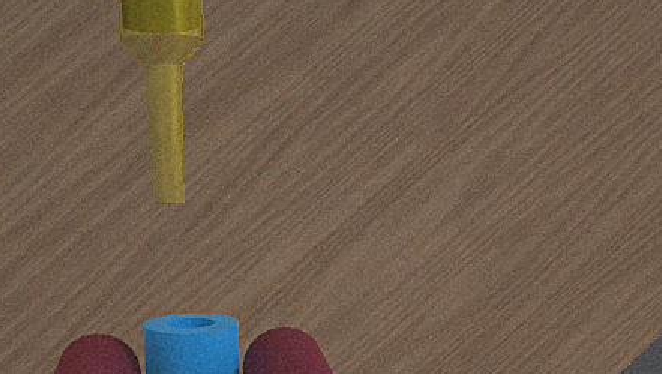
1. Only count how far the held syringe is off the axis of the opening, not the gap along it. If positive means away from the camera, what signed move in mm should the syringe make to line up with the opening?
+7.5 mm

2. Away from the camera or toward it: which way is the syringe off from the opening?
toward

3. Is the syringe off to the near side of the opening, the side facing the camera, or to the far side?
near

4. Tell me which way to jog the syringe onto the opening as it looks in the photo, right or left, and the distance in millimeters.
Right, 2.5 millimeters

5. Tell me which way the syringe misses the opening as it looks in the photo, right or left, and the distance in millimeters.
Left, 2.5 millimeters
